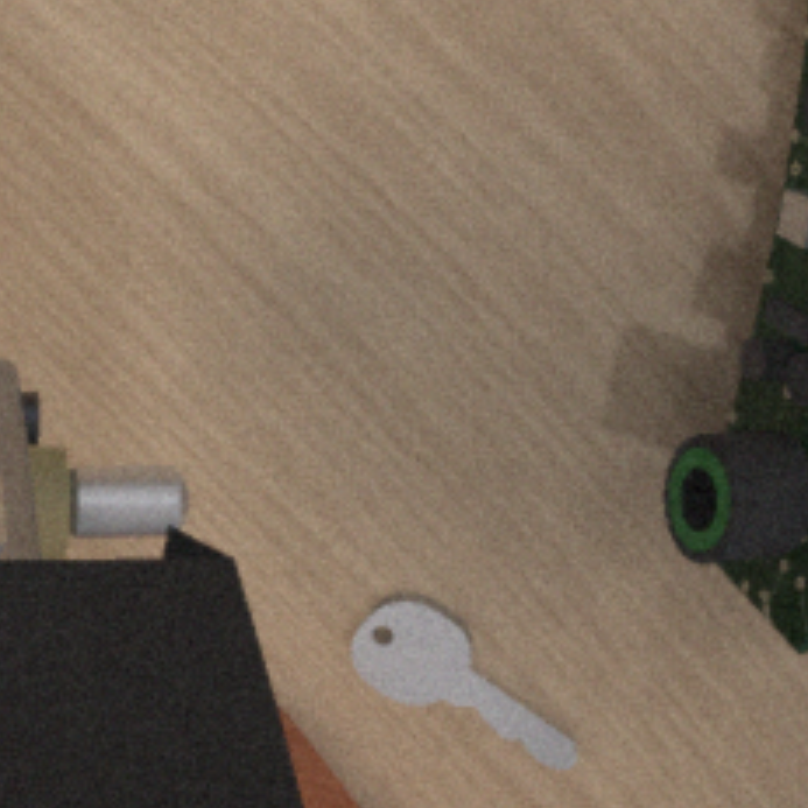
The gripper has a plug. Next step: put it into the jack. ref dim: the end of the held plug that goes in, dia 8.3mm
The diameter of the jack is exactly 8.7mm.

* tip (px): (182, 501)
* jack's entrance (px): (698, 499)
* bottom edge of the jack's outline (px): (699, 532)
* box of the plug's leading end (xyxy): [176, 476, 188, 526]
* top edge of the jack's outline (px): (697, 466)
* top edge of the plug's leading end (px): (182, 476)
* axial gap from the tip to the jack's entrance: 71.8 mm
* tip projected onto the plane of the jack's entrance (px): (683, 475)
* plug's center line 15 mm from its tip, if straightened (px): (53, 504)
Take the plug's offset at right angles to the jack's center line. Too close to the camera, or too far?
Too far.
